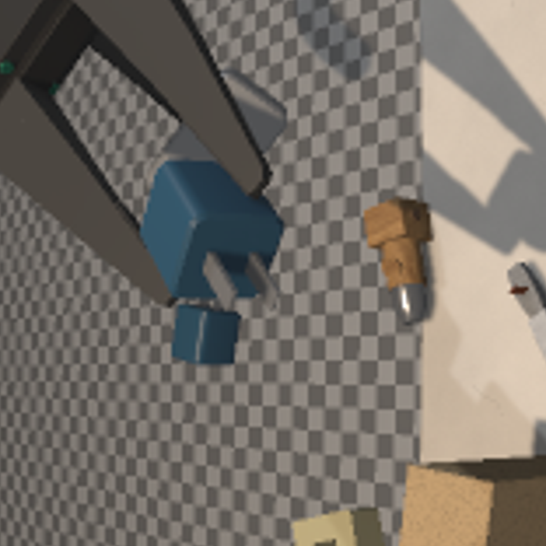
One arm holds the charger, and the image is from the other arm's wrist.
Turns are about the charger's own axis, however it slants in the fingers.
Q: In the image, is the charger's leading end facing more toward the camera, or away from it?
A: toward
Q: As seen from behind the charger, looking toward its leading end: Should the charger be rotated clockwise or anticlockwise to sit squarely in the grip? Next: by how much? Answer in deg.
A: 23 degrees anticlockwise
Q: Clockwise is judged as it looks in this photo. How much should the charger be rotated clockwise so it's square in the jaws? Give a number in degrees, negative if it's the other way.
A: 23
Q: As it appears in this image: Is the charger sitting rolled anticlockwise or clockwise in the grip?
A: anticlockwise
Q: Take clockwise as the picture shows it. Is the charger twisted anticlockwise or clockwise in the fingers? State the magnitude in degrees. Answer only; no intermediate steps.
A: 23 degrees anticlockwise
